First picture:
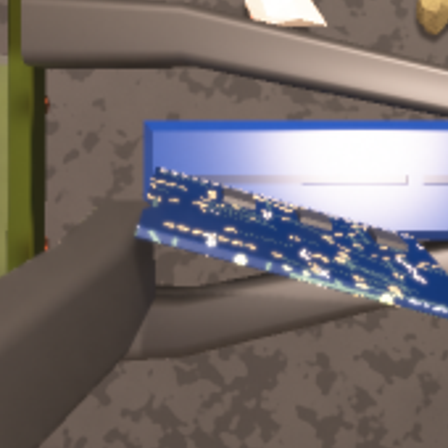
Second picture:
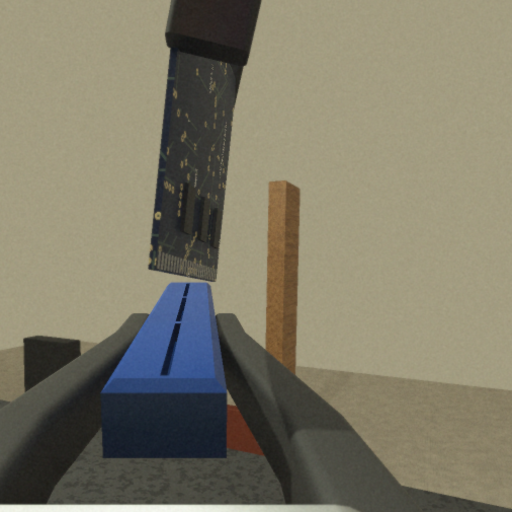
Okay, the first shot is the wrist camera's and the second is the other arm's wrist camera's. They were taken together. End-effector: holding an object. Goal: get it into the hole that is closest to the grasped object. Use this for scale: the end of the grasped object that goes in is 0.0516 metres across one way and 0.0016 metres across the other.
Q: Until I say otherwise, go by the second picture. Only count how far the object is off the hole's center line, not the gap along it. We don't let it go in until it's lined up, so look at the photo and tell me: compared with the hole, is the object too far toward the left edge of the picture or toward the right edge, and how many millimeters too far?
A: Toward the right edge, 4 mm
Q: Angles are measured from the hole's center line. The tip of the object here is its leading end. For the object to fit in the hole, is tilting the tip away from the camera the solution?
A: Yes
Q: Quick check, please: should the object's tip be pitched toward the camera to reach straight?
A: No
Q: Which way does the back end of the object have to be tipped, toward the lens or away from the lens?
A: Toward the lens
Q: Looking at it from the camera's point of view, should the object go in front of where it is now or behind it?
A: front
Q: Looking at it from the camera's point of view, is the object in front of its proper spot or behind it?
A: behind
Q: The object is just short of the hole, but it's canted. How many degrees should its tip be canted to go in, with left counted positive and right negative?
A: -6°
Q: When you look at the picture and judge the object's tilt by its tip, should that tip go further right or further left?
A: The tip should go further right.
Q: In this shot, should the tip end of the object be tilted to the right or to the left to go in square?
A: It should be tilted to the right.
